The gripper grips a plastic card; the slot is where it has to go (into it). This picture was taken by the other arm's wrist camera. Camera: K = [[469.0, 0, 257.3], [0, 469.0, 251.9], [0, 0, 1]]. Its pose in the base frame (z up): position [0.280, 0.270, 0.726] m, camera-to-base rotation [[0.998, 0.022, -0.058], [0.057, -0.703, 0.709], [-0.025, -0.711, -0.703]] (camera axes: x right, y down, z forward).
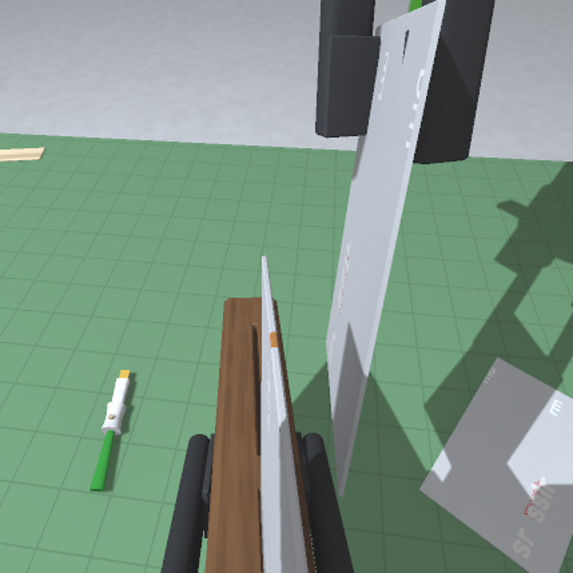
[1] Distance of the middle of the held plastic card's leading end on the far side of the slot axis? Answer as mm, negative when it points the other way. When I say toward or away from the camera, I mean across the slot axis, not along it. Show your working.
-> Tip at (332, 403), slot at (257, 376)
Gap along the axis ≈ 1.8 mm
Pushed straight in, it lands at (332, 409)
Its miss has a component of 28.4 px toward the camera
Scale that way ≈ 2.51 px/mm
Offset = 28.4 / 2.51 = 11.3 mm
Answer: -11.3
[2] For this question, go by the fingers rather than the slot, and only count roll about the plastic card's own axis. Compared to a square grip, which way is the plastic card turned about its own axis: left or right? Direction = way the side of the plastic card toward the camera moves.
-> left
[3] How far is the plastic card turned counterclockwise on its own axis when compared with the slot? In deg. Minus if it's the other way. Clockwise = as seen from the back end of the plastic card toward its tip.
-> -7
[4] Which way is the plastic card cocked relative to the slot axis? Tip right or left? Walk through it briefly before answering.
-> Tip at (332, 403)
50 mm back along its center line: (366, 210)
If it were straight, that would be at (346, 210)
The difference has a component of 19.8 px right
At about 4.91 px/mm, that's 19.8 / 4.91 = 4.0 mm
Its back end leans asin(4.0 / 50) = 5° that way, so its tip points left
Answer: left
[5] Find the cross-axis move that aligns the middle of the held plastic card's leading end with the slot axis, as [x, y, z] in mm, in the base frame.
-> [-19.3, 11.0, -4.5]
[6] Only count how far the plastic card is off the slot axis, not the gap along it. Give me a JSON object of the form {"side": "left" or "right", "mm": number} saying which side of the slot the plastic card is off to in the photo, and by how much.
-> {"side": "right", "mm": 19.7}
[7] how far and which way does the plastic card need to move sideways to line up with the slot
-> 19.7 mm left
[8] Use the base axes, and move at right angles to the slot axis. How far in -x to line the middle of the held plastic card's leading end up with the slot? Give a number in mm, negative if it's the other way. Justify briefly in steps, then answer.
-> Move right ≈ -19.7 mm, along [1.00, -0.03, 0.01]
Move away from the camera ≈ 11.3 mm, along [0.03, 0.93, -0.38]
x: -19.7 × 1.0 + 11.3 × 0.03 = -19.4 mm
Answer: 19.4
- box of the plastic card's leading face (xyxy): [326, 345, 342, 491]
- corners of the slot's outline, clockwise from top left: (252, 325), (257, 325), (264, 450), (258, 450)
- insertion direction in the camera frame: [0.00, 0.92, 0.39]
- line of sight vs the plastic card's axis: 51 degrees
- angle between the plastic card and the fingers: 5 degrees
